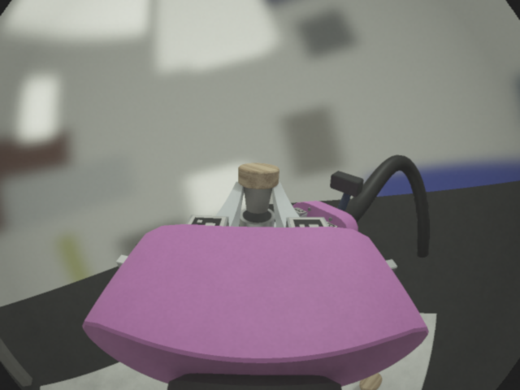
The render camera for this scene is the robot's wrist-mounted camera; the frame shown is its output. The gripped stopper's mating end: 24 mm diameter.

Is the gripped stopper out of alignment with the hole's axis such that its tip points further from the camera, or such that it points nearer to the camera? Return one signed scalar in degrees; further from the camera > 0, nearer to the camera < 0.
-4
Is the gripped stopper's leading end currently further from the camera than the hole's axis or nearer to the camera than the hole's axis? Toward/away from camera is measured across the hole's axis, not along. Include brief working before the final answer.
Tip at (257, 208), hole at (257, 214)
Gap along the axis ≈ 2.2 mm
Pushed straight in, it lands at (257, 210)
Its miss has a component of 4.1 px further from the camera
Scale that way ≈ 0.58 px/mm
Offset = 4.1 / 0.58 = 7.1 mm
=> further
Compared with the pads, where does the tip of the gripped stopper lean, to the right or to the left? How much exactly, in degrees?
1 degree left
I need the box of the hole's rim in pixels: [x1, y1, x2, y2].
[242, 207, 271, 222]
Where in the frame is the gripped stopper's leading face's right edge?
(268, 209)
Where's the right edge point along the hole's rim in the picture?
(271, 215)
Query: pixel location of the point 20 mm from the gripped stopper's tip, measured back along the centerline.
(258, 186)
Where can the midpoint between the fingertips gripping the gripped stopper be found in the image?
(258, 186)
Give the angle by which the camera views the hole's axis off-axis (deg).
59
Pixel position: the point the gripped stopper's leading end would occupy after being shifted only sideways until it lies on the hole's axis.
(257, 212)
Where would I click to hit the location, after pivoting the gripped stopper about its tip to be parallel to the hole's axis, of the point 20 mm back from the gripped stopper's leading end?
(257, 187)
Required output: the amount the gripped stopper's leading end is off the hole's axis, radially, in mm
7.0
